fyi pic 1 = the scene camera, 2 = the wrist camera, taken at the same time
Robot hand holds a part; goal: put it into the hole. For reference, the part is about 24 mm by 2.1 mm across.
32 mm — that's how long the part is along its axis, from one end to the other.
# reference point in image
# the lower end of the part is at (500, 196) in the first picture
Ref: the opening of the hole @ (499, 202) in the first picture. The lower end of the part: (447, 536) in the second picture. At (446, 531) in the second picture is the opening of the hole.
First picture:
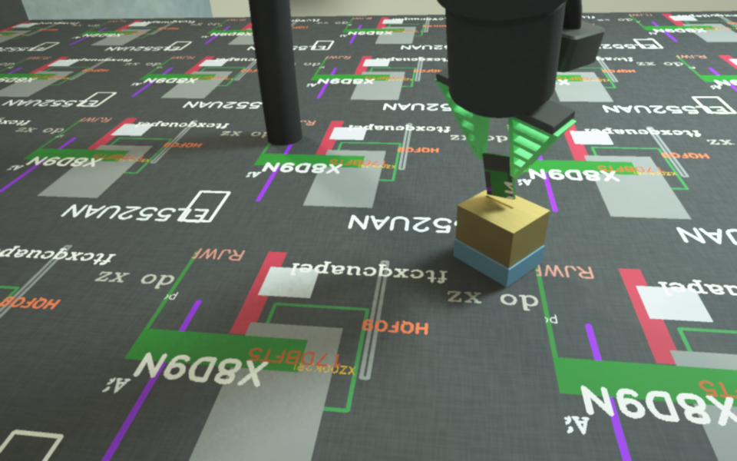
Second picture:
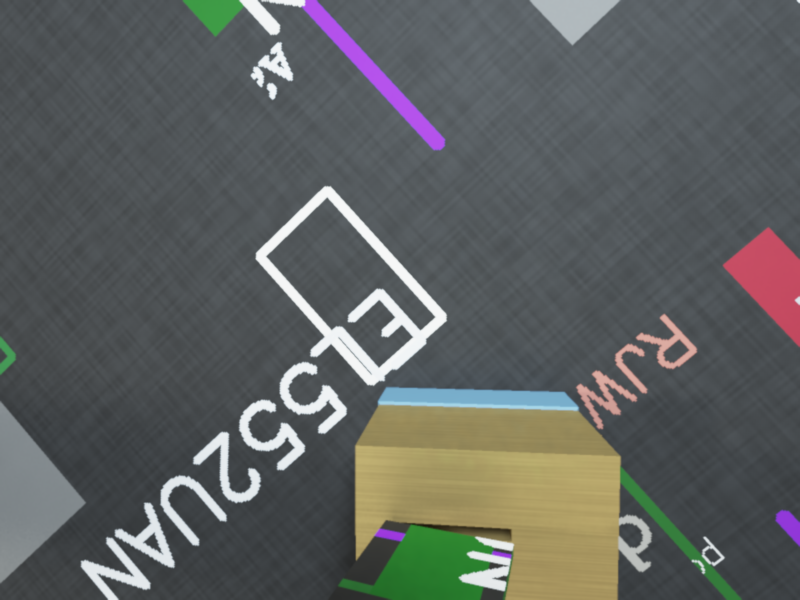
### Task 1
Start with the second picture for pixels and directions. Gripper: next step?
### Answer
Tilt the part's tail end 13.2° right, pivoting on its leading end. Move the part 1.2 mm farther from the camera. Then slide it straight in.
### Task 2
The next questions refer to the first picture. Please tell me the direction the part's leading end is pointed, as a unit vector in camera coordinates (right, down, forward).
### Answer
[0.19, 0.89, 0.40]
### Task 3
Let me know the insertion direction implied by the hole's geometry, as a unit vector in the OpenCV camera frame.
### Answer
[0.04, 0.83, 0.56]
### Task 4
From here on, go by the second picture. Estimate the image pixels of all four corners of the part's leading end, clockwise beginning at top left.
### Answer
(386, 519), (513, 543), (513, 554), (386, 529)
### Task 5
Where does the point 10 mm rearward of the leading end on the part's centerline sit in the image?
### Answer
(432, 568)
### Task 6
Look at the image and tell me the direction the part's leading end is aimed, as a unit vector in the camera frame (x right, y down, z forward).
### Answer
[0.33, -0.05, 0.94]
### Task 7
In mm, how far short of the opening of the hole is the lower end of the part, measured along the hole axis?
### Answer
3.9 mm
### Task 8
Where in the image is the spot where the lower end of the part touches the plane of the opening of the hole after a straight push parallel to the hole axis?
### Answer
(447, 525)
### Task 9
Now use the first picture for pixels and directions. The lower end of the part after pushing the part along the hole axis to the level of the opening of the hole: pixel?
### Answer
(500, 201)
